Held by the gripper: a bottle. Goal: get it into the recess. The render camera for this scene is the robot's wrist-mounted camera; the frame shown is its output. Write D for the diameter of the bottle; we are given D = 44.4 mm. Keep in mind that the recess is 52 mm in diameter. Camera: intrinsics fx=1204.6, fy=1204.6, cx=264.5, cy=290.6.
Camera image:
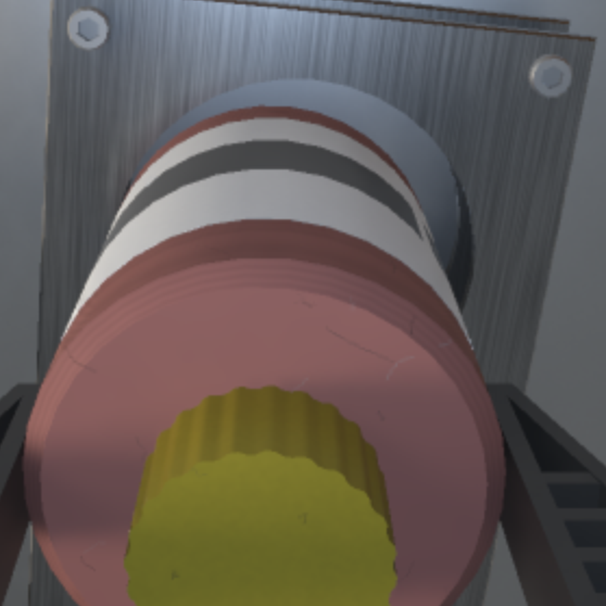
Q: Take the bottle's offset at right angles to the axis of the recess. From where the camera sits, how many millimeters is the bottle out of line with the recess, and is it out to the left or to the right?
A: 3 mm, to the left

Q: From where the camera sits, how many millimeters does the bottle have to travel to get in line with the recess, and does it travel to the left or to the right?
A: 3 mm, to the right

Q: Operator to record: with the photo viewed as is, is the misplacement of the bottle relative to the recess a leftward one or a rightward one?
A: Leftward

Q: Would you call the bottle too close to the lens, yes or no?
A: Yes
